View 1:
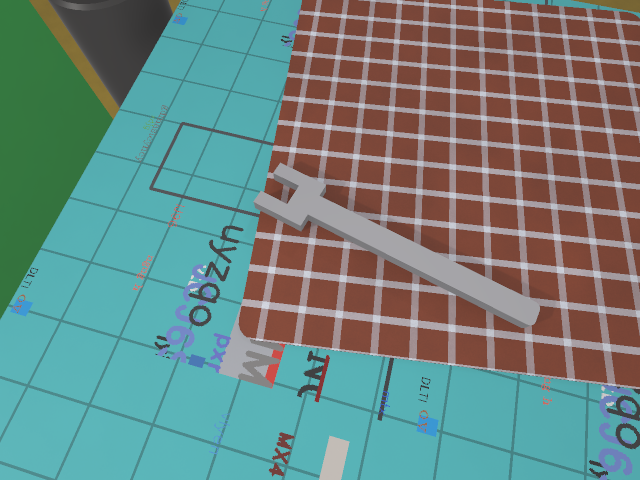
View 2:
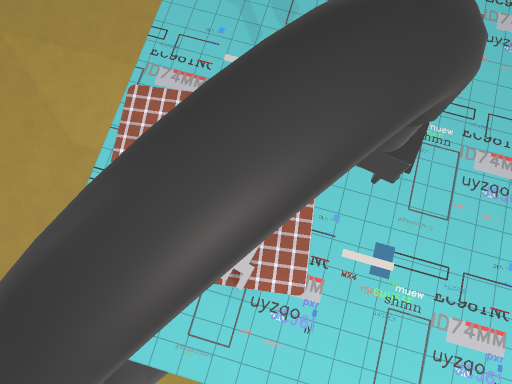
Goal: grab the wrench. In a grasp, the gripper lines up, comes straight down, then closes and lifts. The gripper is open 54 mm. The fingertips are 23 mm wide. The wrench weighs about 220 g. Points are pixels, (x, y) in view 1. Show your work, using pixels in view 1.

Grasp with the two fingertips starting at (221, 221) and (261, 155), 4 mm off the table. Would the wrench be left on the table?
Way in: clear.
Between the pads: nothing. They close 2 mm to the side of it.
Answer: Yes
